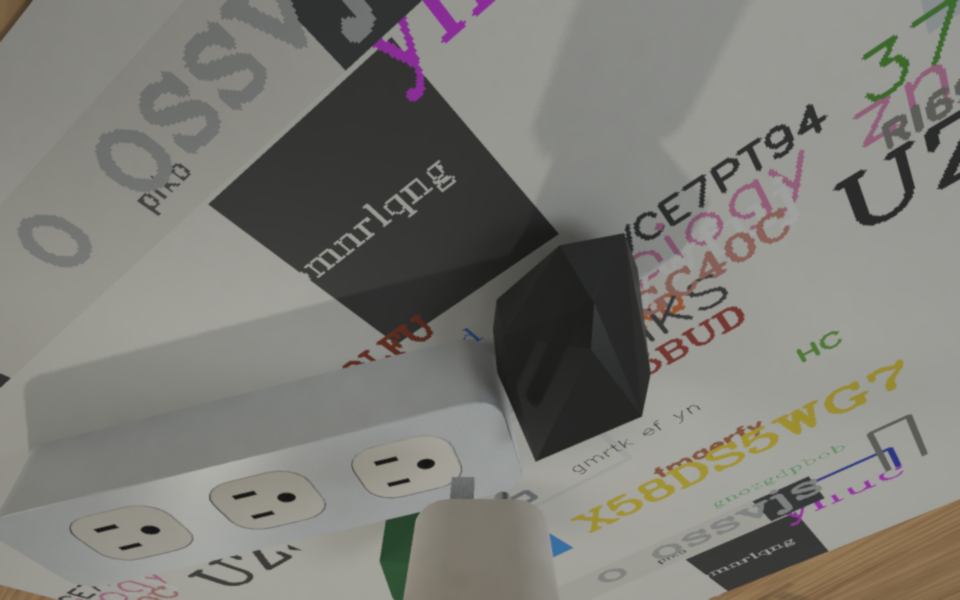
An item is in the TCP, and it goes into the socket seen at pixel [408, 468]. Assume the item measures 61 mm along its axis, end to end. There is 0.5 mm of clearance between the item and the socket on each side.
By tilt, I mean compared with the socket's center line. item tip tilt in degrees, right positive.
7
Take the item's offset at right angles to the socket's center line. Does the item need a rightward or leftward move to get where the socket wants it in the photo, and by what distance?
Leftward, 21.0 mm
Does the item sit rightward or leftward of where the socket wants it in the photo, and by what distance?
Rightward, 21.0 mm
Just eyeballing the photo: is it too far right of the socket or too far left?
It's too far right.
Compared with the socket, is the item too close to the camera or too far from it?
Too close
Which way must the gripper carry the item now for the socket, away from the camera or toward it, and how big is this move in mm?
Away from the camera, 11.7 mm.
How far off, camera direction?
11.7 mm too close to the camera.
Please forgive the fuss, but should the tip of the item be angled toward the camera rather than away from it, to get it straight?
Yes
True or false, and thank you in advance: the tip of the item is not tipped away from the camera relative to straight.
False
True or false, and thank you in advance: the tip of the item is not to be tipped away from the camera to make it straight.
True
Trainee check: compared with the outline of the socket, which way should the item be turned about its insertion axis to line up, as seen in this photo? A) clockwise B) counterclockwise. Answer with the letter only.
B
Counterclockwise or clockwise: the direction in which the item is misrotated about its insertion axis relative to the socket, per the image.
clockwise
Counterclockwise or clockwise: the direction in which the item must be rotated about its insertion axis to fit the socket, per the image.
counterclockwise
